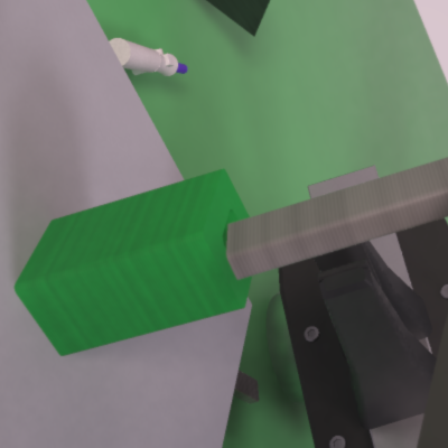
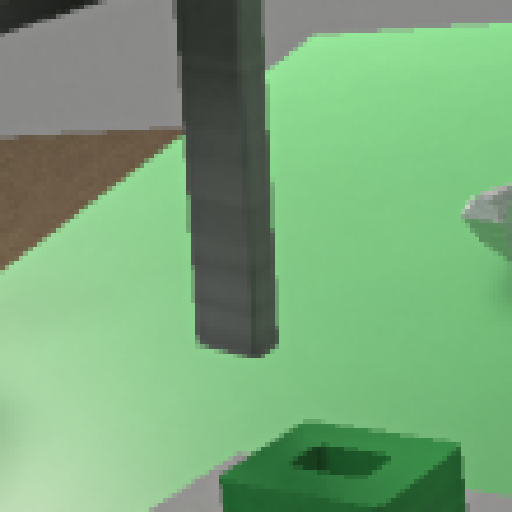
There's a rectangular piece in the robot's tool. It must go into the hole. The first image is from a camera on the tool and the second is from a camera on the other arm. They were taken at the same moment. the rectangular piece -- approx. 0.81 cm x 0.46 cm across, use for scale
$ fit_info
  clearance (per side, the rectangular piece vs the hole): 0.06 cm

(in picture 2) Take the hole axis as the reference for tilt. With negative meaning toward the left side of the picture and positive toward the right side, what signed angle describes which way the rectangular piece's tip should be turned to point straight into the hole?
+4°

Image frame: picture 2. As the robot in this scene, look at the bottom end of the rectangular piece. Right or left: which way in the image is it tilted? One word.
left

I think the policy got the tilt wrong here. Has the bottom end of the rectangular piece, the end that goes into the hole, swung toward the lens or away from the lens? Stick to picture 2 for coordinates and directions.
away
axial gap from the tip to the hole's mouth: 7.1 mm
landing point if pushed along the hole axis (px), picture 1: [186, 264]
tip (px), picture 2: [237, 343]
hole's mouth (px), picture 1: [233, 236]
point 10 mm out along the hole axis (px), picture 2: [329, 364]
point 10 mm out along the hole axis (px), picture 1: [291, 220]
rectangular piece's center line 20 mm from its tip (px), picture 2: [227, 165]
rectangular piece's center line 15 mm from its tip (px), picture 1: [337, 219]
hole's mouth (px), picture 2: [340, 461]
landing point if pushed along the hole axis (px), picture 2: [245, 406]

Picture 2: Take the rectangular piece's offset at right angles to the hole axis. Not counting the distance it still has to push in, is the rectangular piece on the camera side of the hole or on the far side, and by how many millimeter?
On the far side, 18.1 mm.

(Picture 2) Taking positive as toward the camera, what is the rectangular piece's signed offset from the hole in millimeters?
-18.1 mm
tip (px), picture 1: [233, 251]
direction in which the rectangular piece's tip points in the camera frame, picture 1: [-0.95, 0.29, 0.06]

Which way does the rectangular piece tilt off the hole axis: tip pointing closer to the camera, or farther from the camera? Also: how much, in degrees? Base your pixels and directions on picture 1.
8° closer

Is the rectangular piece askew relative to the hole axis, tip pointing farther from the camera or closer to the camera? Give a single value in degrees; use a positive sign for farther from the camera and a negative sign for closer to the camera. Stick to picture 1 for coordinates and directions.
-8
